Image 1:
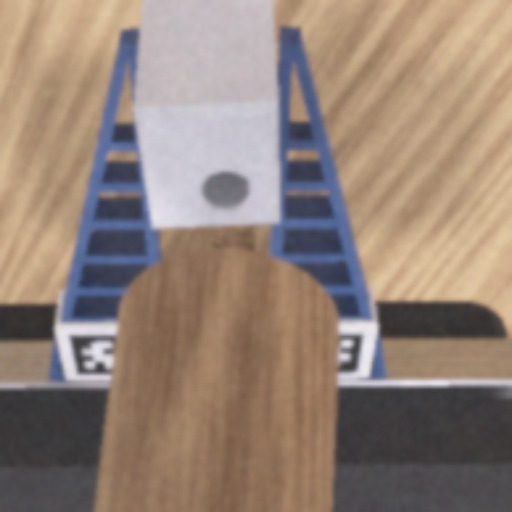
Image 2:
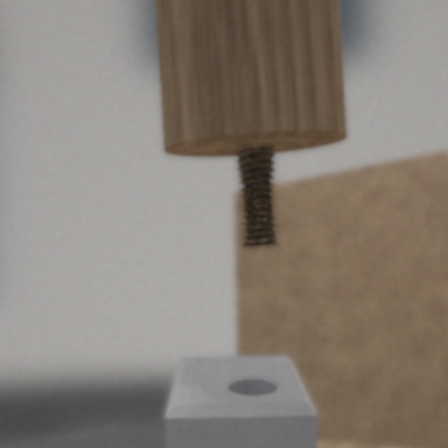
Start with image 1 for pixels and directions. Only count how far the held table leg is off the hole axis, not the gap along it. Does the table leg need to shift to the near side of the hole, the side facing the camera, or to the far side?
far
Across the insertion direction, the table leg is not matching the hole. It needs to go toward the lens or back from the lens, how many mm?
Back from the lens, 8 mm.
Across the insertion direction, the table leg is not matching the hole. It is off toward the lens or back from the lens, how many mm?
Toward the lens, 8 mm.
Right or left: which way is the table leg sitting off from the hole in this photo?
right
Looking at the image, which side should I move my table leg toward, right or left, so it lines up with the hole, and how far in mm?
Left, 1 mm
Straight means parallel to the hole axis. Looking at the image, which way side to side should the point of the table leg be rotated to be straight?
Left
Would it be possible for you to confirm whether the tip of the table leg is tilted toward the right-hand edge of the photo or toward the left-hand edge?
It is tilted toward the right-hand edge.
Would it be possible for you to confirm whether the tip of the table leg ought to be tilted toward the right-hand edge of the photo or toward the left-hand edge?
It ought to be tilted toward the left-hand edge.
